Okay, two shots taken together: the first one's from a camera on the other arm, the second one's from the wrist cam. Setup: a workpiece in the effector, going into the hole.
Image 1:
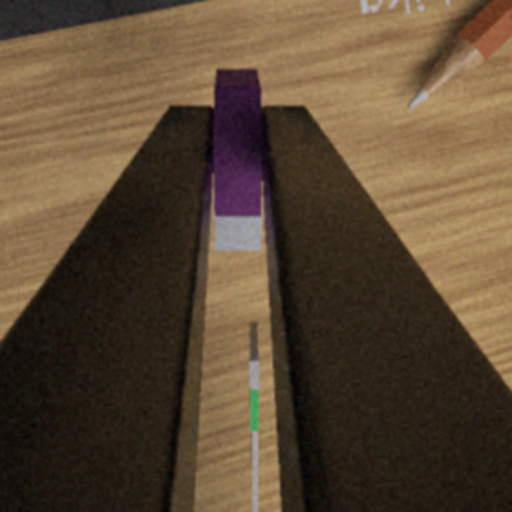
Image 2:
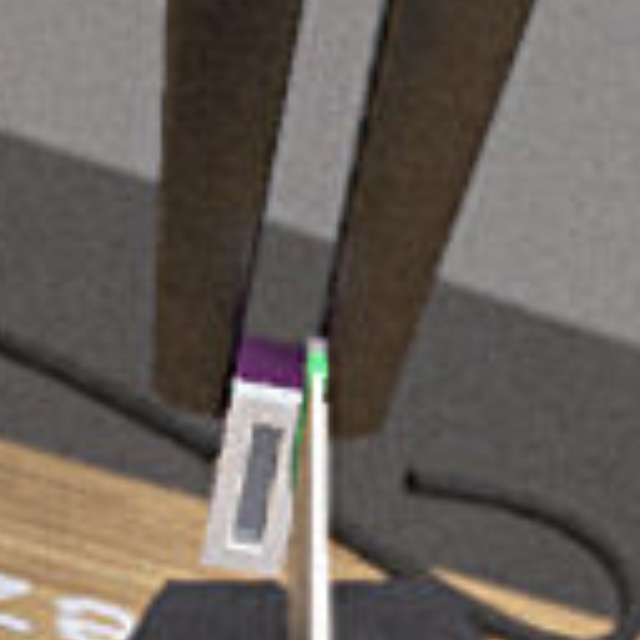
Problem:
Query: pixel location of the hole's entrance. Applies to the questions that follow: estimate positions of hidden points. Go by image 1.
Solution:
(237, 229)

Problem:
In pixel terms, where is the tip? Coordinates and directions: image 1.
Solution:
(253, 340)

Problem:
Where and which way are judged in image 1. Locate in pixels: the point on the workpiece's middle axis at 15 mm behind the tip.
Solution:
(254, 441)

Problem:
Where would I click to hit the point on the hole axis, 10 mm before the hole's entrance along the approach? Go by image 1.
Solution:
(237, 292)

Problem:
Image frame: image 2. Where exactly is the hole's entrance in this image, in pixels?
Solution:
(256, 486)

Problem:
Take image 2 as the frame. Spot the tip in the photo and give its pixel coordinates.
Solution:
(307, 395)

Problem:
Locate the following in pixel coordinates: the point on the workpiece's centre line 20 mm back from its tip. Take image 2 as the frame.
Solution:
(307, 482)

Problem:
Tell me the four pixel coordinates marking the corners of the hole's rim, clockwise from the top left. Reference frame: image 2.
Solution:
(254, 424), (282, 430), (259, 548), (230, 543)

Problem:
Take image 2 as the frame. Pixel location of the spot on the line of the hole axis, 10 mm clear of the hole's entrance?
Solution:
(253, 523)

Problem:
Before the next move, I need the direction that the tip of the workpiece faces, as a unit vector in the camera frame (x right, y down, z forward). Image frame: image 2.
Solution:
[-0.03, -0.17, 0.99]

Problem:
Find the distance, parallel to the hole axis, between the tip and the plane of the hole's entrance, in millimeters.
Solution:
11 mm

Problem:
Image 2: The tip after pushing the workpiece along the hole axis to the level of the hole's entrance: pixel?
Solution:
(307, 362)

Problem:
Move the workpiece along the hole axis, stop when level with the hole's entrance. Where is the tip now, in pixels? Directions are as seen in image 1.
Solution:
(253, 262)

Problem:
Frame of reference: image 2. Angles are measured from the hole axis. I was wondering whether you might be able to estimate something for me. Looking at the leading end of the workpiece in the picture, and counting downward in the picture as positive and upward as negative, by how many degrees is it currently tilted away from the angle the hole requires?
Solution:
-3°

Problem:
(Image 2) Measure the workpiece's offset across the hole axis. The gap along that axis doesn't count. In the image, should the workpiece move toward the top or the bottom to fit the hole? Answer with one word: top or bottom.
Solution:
bottom

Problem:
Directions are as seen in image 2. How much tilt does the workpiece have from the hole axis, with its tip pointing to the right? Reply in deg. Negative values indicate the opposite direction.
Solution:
0

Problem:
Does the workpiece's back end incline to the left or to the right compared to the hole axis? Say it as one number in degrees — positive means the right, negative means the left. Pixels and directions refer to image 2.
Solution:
0

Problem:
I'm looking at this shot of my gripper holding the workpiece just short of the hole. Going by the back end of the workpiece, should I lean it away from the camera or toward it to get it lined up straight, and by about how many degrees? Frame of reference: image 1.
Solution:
Toward the camera, 3°

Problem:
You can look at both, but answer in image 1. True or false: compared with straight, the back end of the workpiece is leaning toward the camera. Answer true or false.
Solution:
false
